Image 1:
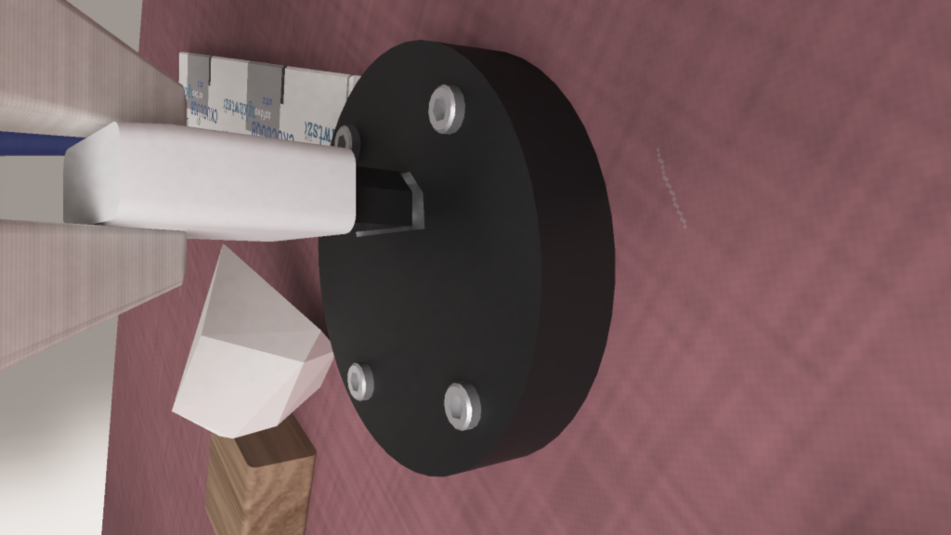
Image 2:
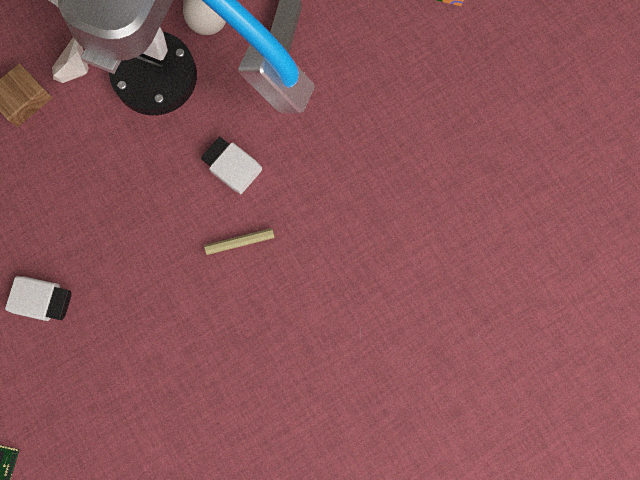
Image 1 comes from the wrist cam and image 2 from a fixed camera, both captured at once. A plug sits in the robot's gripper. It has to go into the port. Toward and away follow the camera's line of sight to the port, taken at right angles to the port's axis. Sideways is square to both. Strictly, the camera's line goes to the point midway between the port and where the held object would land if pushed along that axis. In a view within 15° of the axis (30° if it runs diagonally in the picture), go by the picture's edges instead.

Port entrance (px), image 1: (386, 205)
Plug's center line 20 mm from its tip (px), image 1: (255, 194)
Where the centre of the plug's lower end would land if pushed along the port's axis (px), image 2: (152, 57)
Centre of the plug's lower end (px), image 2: (150, 55)
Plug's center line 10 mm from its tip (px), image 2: (148, 49)
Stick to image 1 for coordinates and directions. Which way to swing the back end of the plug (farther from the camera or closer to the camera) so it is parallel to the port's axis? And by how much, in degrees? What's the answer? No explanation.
6° farther
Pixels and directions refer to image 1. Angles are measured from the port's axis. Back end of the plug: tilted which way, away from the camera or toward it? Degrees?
Toward the camera, 6°
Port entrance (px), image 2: (150, 57)
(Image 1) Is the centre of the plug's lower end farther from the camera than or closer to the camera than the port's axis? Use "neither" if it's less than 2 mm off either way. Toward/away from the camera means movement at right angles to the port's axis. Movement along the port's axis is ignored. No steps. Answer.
neither
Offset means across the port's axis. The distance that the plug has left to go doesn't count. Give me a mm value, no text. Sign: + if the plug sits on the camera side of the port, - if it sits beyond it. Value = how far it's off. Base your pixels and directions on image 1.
1.1
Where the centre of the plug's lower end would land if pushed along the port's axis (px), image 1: (389, 203)
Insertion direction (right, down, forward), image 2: [0.01, 0.19, 0.98]
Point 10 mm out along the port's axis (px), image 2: (147, 51)
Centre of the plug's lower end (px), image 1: (370, 203)
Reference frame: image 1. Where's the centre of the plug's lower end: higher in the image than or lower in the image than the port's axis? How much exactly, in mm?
0.3 mm higher
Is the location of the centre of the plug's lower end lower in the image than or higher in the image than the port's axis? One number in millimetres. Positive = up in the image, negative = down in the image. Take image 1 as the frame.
0.3
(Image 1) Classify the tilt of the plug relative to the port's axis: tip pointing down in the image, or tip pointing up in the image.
Down
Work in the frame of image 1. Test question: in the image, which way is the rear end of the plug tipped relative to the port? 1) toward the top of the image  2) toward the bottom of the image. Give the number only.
1
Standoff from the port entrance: 3.5 mm
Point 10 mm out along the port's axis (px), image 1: (331, 205)
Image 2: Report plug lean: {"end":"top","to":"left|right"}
{"end":"top","to":"right"}
